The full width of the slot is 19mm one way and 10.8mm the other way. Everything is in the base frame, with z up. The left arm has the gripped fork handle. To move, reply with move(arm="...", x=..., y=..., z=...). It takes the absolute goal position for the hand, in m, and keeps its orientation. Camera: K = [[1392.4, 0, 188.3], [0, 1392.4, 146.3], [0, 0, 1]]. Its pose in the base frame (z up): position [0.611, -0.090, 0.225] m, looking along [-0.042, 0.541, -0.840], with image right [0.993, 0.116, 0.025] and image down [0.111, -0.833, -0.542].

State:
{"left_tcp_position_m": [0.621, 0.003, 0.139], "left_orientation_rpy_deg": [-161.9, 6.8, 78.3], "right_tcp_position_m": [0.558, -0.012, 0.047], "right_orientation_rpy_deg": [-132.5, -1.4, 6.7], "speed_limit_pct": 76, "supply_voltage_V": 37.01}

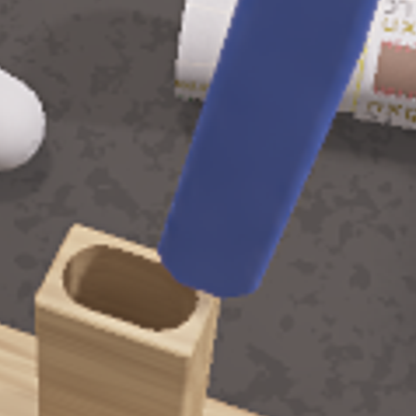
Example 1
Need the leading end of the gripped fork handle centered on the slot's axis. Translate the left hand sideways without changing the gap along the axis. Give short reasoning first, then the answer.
Now at [0.621, 0.003, 0.139]
Move by [-0.010, -0.001, 0.000]
x: 0.621 - 0.010 = 0.611
y: 0.003 - 0.001 = 0.002
z: 0.139 + 0.000 = 0.139
=> move(arm="left", x=0.611, y=0.002, z=0.139)
